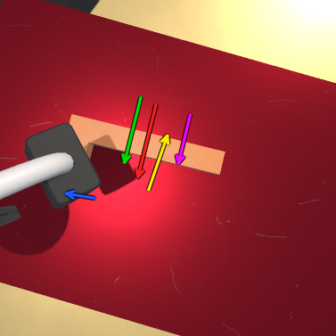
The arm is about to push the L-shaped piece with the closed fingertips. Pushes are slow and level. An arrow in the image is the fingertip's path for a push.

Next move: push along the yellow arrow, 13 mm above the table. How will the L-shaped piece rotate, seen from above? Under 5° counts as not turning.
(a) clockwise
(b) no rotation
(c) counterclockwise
c

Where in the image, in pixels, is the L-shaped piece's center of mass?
[126, 151]

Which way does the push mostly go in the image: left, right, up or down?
up

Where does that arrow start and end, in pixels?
From [148, 189] to [167, 135]
